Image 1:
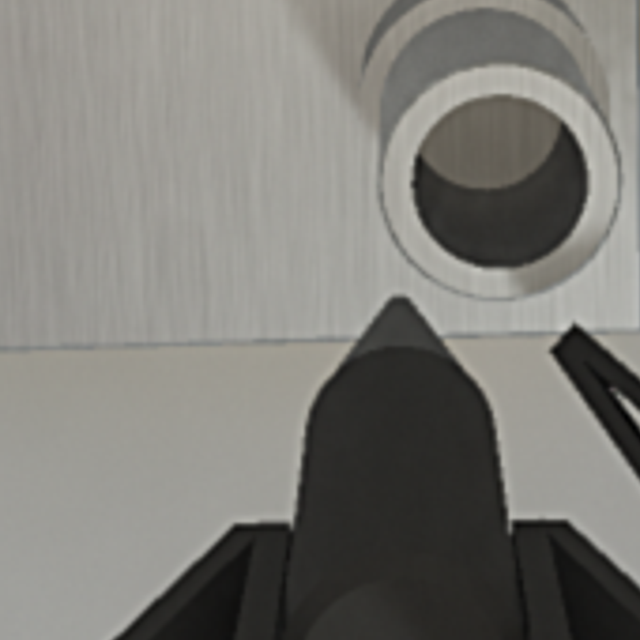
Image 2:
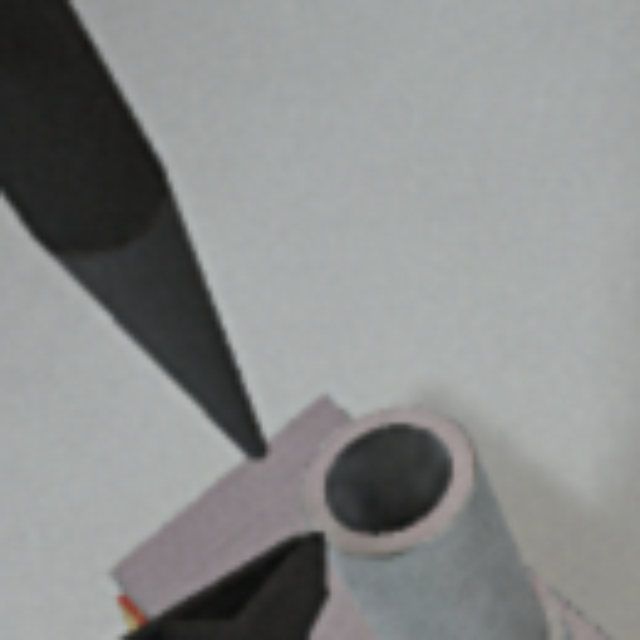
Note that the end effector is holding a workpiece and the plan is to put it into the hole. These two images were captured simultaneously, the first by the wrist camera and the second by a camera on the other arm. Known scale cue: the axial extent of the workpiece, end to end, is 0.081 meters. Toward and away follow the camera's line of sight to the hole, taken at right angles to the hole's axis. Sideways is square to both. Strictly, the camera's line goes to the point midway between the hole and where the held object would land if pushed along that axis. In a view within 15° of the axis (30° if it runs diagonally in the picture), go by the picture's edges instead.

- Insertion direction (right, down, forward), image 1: [-0.01, -0.21, 0.98]
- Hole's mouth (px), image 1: (500, 182)
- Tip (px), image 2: (257, 451)
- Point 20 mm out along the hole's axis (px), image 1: (510, 230)
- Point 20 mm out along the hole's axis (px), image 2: (328, 364)
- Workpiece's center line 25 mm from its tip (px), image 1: (400, 389)
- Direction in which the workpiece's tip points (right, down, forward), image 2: [0.15, 0.59, 0.80]

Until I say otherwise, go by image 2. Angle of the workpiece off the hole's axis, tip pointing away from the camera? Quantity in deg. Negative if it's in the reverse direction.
0

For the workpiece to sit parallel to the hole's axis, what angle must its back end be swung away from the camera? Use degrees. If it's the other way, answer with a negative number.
0
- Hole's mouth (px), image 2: (388, 478)
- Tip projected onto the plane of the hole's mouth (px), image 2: (281, 488)

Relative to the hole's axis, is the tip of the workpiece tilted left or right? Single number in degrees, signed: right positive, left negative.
0
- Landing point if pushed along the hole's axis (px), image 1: (399, 290)
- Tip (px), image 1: (399, 309)
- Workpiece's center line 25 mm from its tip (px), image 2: (159, 297)
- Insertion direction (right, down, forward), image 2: [0.15, 0.59, 0.80]

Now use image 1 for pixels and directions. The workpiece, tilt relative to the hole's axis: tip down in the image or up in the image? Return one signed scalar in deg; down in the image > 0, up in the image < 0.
0
